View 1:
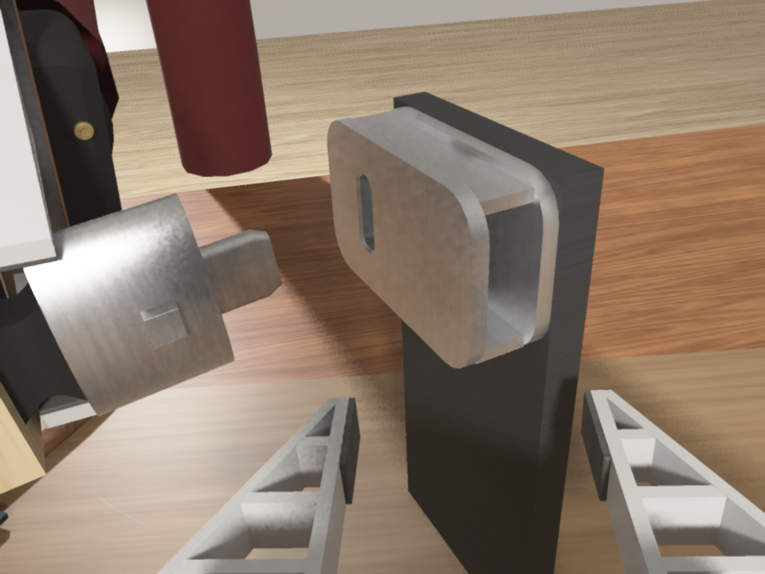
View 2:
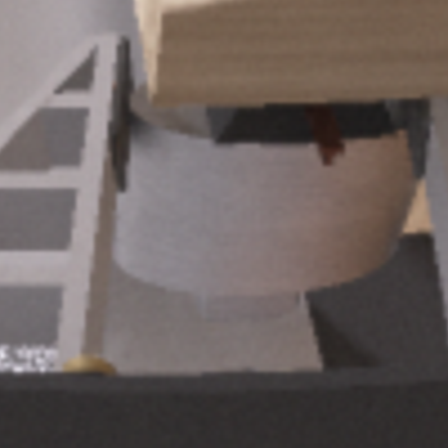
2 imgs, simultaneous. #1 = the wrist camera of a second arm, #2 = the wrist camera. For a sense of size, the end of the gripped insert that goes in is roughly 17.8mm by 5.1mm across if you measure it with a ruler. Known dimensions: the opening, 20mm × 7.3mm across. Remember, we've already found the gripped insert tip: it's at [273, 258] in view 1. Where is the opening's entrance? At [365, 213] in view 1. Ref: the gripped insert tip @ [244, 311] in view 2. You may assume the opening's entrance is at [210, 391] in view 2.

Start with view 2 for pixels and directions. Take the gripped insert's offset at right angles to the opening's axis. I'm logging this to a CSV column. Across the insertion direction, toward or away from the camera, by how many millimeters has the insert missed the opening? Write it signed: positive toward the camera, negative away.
-1.3

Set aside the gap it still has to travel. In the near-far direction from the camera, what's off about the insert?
It's too far from the camera.

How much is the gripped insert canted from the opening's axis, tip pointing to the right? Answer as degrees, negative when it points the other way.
-6

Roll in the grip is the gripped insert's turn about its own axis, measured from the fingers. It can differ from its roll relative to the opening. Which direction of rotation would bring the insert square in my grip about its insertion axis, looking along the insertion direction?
Clockwise

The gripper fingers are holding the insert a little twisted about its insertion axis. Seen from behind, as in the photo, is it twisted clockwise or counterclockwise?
Counterclockwise

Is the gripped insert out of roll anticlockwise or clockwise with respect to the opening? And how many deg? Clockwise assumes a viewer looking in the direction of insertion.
0 deg

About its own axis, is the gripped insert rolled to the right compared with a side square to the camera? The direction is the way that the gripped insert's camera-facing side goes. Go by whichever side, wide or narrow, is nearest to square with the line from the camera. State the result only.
yes
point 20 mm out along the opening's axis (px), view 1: [290, 232]
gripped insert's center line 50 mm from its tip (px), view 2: [294, 99]
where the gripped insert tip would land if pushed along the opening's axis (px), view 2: [239, 386]
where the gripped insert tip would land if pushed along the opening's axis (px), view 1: [367, 233]

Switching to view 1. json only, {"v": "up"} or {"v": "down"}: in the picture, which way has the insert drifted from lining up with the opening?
{"v": "down"}

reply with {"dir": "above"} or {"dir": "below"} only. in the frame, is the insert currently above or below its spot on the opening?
{"dir": "below"}
